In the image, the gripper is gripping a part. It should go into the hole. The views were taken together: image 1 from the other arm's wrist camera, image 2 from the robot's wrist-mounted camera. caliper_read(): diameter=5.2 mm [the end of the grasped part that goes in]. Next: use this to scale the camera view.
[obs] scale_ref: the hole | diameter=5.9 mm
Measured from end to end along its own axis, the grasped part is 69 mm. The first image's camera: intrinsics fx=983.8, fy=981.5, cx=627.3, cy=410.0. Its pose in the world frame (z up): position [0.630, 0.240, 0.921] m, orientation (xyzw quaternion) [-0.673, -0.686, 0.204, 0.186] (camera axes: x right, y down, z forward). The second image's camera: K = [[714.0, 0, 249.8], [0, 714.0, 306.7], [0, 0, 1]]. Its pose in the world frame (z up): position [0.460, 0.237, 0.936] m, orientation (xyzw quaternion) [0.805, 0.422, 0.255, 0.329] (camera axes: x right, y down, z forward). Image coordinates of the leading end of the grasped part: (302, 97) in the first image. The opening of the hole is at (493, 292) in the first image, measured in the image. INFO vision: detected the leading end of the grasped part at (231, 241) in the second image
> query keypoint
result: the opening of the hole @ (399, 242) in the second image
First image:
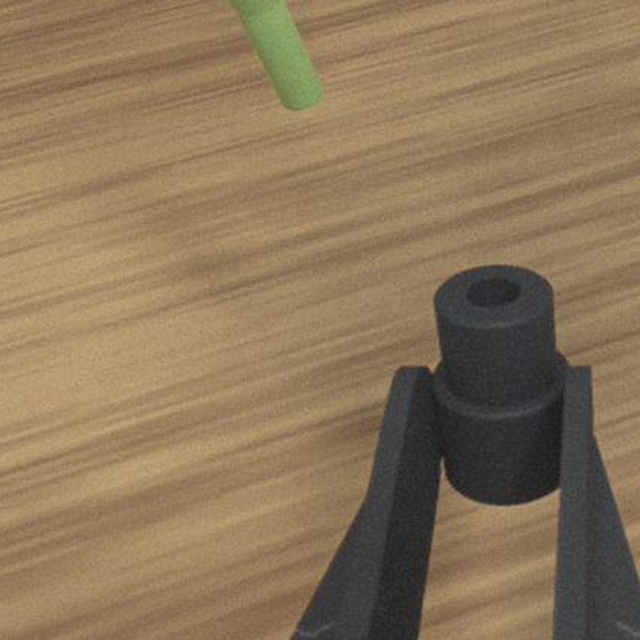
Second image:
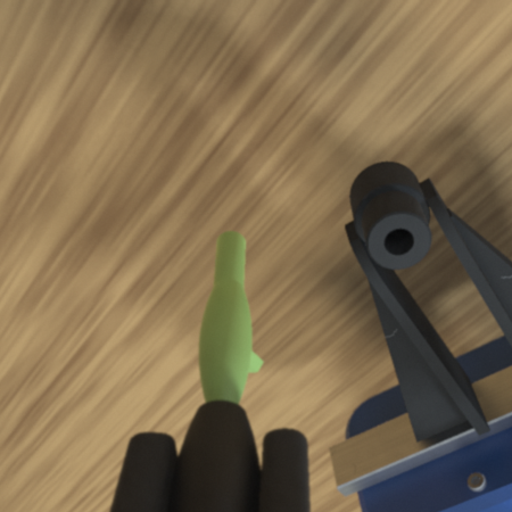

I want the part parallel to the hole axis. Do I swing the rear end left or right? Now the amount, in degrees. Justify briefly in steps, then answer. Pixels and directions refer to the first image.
Tip at (302, 97)
10 mm back along its center line: (265, 18)
If it were straight, that would be at (284, 8)
The difference has a component of 18.9 px left
At about 9.59 px/mm, that's 18.9 / 9.59 = 2.0 mm
Its rear end leans asin(2.0 / 10) = 12° that way, so its tip points right
=> 12 degrees right
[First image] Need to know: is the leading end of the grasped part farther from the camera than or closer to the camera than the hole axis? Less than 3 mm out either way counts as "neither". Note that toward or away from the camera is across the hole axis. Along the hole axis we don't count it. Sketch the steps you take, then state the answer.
The first image: tip at (302, 97), hole at (493, 292)
The second image: tip at (231, 241), hole at (399, 242)
Let g be the gap along the axis, d the offset away from the first image's camera, and s the offset to the right in the first image
s ≈ -17.1 mm
In the first image it looks 24.1 mm out along the axis: 0.86 g + 0.51 d + 0.05 s = 24.1
In the second image it looks -8.9 mm out along the axis: 0.46 g - 0.79 d - 0.4 s = -8.9
Solving: g = 12.8 mm, d = 27.4 mm
=> farther
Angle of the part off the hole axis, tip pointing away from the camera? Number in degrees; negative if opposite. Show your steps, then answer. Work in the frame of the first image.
If it were straight, the part would be seen about 71° from end-on
It's seen about 60° from end-on
Its rear end leans 71 - 60 = 11° closer to the camera, so its tip points farther from the camera
=> 11
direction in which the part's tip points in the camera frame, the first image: [0.14, 0.60, 0.79]
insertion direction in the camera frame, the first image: [0.00, 0.79, 0.62]
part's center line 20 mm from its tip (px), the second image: (226, 327)
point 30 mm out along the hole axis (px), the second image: (424, 325)
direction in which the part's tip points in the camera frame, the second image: [0.02, -0.74, 0.67]
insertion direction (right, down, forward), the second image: [0.04, -0.52, 0.85]
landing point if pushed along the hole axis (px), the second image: (235, 212)
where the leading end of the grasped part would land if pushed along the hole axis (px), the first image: (323, 198)
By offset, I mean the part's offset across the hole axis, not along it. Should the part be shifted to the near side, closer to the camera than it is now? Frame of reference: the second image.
No
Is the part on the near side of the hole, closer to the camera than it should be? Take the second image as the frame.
Yes
